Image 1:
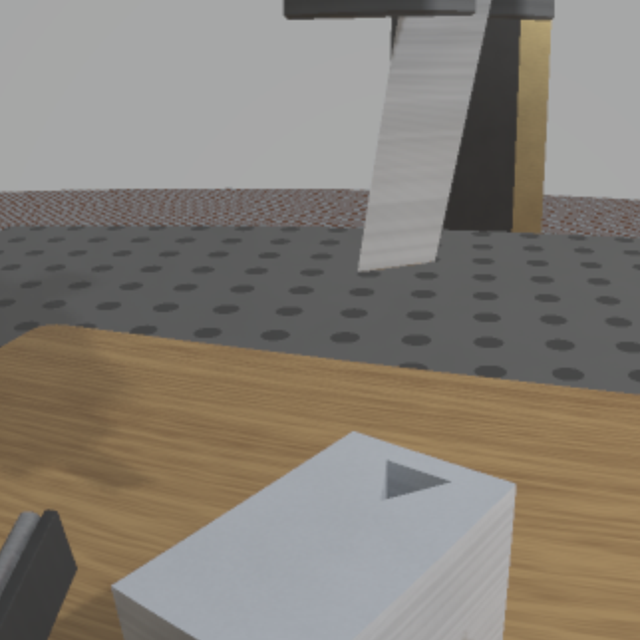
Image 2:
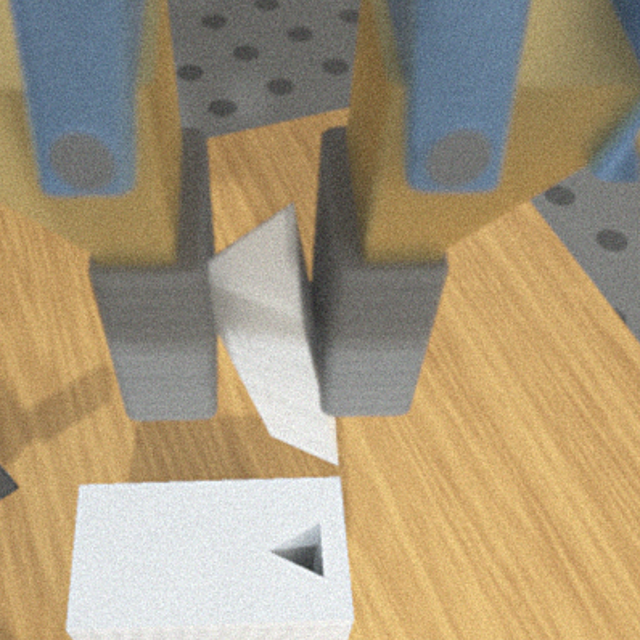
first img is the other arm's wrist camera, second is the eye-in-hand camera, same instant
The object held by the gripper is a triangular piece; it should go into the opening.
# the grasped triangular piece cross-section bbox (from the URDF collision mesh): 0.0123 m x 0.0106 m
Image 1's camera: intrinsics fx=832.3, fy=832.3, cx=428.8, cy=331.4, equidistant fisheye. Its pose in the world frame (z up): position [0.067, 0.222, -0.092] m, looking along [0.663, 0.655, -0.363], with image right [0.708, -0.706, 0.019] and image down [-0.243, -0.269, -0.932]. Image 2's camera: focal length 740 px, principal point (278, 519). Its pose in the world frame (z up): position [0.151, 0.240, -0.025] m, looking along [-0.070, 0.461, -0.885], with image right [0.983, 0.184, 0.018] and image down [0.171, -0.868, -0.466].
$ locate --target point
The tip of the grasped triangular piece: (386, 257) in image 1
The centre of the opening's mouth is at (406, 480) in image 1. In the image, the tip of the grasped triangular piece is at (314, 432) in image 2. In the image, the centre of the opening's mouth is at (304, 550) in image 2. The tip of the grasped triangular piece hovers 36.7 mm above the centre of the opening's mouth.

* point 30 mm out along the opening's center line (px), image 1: (408, 305)
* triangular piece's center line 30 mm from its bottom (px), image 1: (420, 67)
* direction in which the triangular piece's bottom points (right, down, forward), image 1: [-0.17, 0.77, 0.62]
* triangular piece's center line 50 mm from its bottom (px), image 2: (266, 285)
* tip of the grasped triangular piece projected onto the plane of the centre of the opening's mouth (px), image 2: (303, 532)
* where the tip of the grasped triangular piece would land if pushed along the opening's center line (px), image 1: (386, 472)
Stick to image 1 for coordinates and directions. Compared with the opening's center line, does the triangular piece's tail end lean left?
no
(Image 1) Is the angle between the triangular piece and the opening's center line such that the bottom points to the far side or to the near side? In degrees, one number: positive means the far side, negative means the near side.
17.8
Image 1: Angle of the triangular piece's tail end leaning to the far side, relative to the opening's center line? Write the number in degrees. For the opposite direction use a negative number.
-17.8
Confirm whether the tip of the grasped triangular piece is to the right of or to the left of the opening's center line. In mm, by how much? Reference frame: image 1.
left, 3 mm
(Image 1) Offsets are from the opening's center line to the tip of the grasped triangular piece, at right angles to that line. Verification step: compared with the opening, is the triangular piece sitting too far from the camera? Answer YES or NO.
YES
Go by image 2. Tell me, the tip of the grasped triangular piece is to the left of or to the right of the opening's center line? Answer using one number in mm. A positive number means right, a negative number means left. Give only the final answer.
0
